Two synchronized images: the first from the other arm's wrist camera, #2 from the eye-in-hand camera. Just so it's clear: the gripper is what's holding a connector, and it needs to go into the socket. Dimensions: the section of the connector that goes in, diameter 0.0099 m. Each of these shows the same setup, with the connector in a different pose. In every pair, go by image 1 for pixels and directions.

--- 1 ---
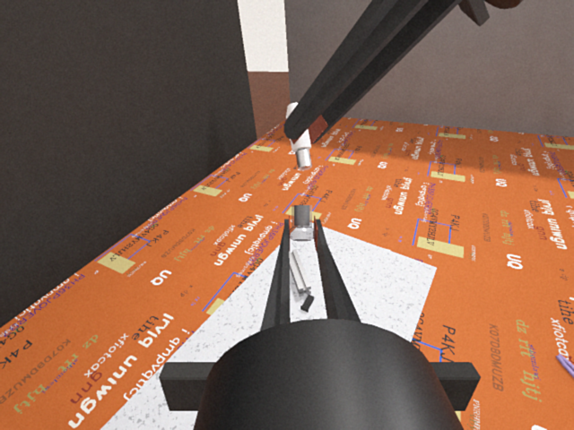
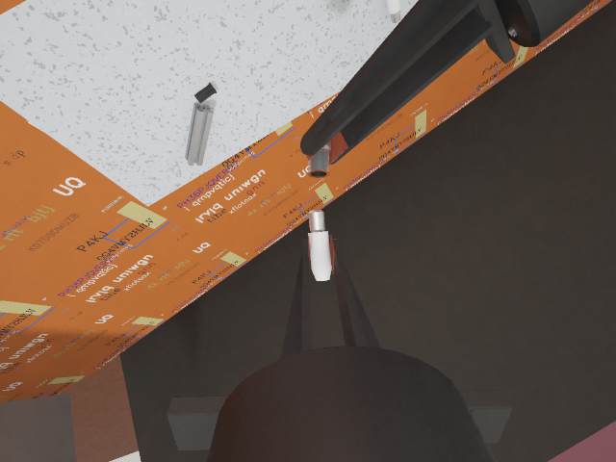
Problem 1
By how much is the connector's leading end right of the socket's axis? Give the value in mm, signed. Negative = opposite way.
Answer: +2.3

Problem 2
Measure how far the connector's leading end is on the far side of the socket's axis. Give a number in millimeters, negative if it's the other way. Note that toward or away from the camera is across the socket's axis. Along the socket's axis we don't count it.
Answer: +1.4

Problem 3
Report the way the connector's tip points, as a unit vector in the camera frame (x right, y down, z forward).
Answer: [0.18, 0.98, -0.02]

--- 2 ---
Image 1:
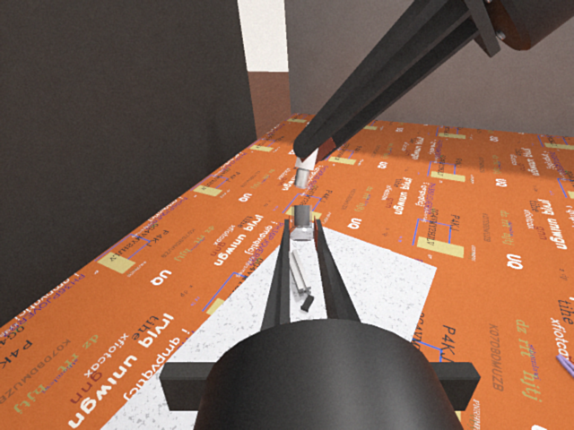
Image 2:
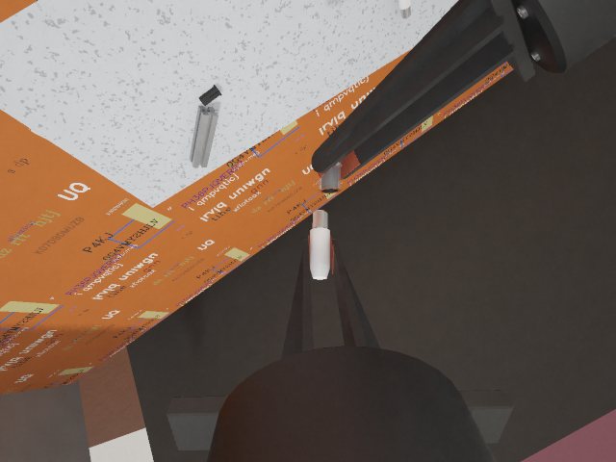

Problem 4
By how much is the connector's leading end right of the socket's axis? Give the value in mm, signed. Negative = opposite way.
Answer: -1.6

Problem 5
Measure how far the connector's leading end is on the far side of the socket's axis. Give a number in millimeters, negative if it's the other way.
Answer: +9.6

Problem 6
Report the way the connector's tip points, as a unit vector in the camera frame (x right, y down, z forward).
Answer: [-0.21, 0.96, 0.18]

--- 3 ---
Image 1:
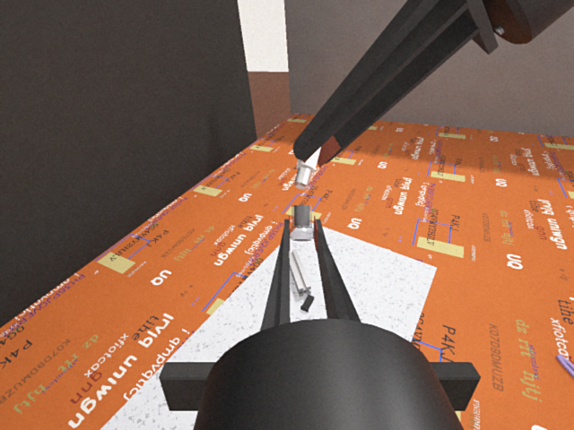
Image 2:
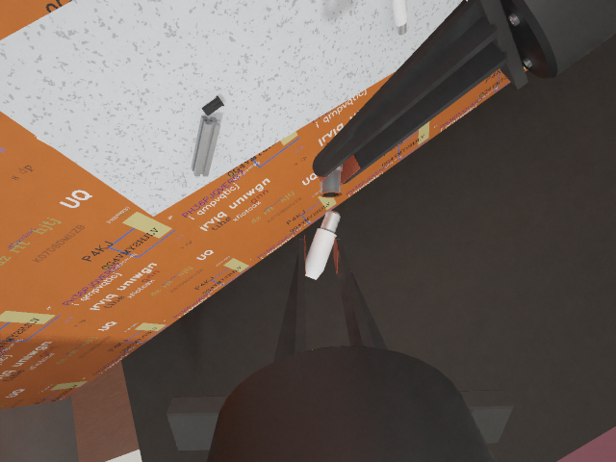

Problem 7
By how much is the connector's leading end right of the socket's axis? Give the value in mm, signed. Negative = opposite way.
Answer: -1.1

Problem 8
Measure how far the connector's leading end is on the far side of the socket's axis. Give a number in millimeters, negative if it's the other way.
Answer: -1.7

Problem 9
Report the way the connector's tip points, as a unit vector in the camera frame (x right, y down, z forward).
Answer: [-0.26, 0.94, -0.24]

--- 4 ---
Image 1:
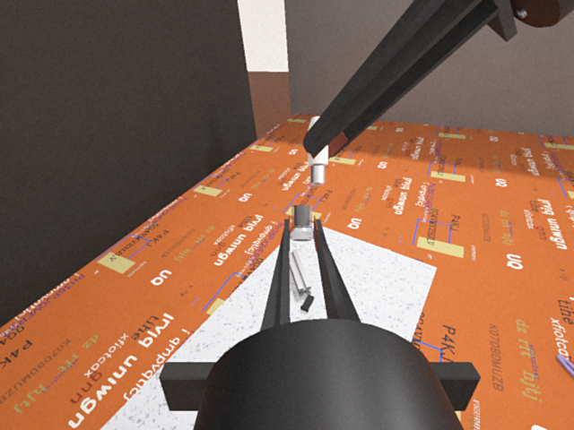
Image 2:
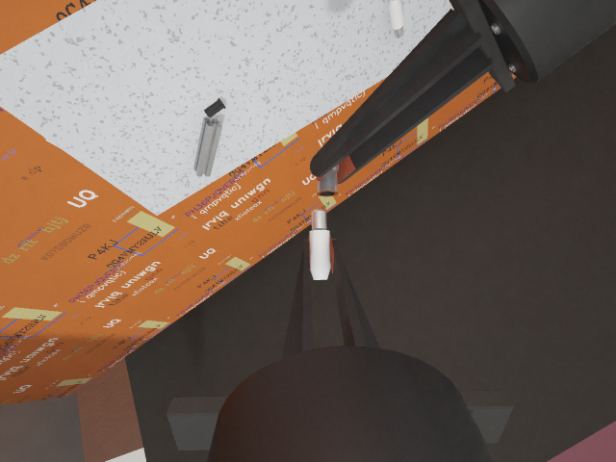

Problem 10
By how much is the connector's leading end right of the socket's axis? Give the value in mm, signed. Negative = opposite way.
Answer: +10.7

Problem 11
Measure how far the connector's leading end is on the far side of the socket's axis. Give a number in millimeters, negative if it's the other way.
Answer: -0.4

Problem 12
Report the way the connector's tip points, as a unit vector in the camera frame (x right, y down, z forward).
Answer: [0.00, 1.00, 0.03]

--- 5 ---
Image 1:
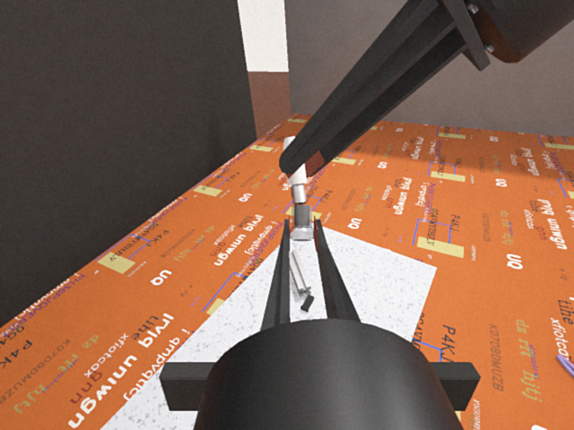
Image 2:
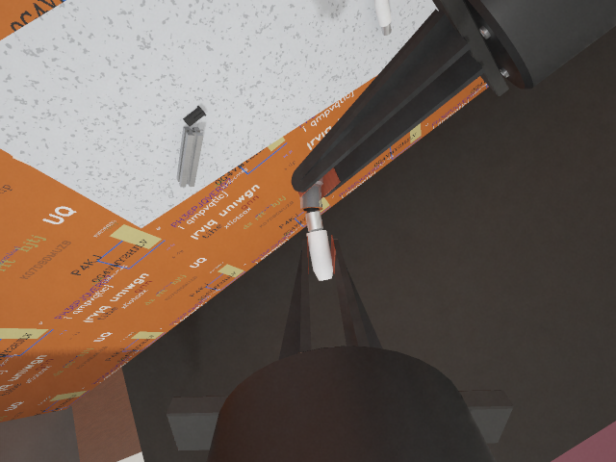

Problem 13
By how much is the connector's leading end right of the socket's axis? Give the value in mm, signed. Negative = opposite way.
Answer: -1.4

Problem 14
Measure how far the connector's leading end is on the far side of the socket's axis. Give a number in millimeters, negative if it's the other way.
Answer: +0.4

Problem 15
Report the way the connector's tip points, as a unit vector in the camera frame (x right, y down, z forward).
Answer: [0.14, 0.99, 0.09]
